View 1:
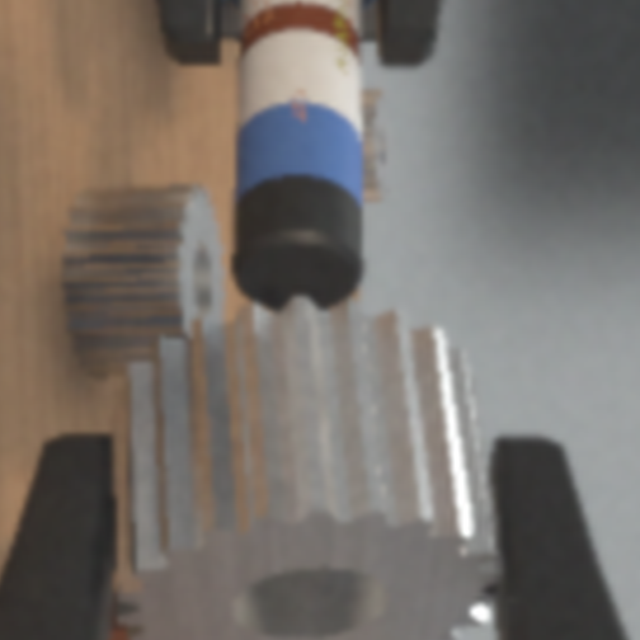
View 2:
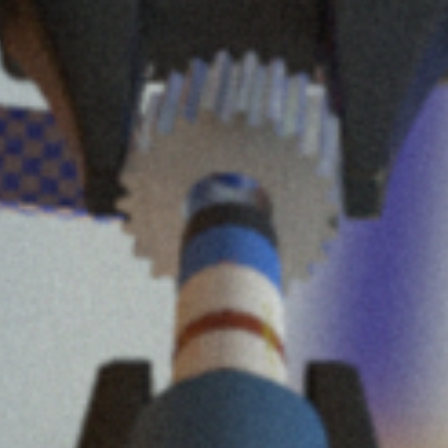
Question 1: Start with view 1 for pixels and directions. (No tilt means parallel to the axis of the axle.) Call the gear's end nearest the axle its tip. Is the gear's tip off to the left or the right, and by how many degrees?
The left, 5°
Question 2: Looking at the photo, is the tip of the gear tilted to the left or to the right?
To the left.
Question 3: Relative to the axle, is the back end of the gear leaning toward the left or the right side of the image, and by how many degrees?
Toward the right side, 5 degrees
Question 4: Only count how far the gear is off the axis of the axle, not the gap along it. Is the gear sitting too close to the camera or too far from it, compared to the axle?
Too close
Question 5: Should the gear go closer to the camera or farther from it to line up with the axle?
Farther
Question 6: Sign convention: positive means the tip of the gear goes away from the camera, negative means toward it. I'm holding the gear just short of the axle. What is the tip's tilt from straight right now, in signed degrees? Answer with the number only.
-2
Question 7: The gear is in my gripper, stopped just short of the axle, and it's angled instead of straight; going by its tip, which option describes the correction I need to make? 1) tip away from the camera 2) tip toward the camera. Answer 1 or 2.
1
